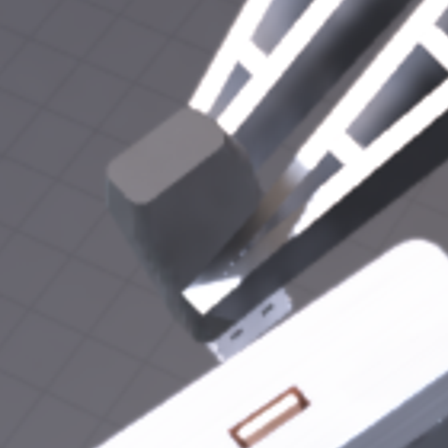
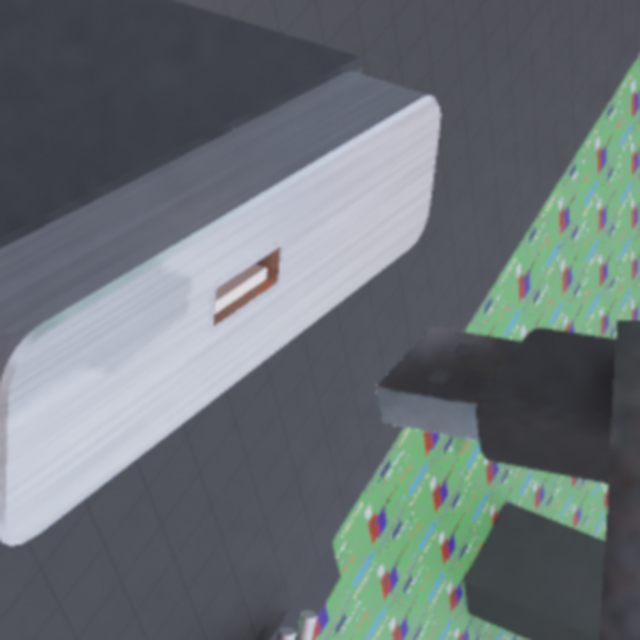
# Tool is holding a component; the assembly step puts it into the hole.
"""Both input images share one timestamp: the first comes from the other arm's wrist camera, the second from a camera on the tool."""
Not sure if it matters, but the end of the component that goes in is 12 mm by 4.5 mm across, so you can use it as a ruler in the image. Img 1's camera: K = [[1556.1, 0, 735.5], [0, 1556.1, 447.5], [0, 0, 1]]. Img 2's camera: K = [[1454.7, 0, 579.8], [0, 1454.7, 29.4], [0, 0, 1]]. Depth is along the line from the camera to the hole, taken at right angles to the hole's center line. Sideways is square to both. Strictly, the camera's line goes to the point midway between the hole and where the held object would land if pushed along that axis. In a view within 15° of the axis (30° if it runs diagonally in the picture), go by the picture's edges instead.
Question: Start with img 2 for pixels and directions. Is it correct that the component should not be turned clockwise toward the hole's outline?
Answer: No
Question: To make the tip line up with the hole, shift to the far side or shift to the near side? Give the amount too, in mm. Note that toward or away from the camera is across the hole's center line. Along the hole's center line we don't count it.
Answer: 3.2 mm to the far side
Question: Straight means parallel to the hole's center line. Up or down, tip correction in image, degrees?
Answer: Up 9.5°
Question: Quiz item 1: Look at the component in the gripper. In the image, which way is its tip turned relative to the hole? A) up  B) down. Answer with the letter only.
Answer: B
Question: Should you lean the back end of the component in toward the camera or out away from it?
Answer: away
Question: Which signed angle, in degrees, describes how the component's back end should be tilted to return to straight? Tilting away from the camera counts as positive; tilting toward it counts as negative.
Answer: +6.7°
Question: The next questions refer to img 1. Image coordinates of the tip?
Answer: (248, 325)
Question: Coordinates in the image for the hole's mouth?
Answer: (269, 417)
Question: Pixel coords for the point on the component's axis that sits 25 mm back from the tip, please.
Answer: (213, 253)
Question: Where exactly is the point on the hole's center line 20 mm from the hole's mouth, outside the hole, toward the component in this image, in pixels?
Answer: (230, 354)
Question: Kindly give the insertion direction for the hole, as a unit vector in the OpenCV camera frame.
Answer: [0.00, 0.42, 0.91]
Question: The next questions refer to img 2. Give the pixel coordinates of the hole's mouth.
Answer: (247, 285)
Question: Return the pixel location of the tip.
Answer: (405, 373)
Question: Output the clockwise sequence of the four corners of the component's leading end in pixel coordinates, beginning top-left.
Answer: (430, 325), (435, 361), (379, 423), (374, 385)
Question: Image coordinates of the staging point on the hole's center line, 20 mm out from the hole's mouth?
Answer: (402, 343)
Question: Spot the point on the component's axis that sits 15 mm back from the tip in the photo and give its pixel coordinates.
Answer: (536, 395)
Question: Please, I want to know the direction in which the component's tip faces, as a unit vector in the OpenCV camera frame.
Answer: [-0.92, -0.06, 0.39]
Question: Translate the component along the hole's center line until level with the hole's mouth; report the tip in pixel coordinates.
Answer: (225, 304)
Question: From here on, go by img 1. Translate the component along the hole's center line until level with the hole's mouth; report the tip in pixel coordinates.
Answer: (291, 399)
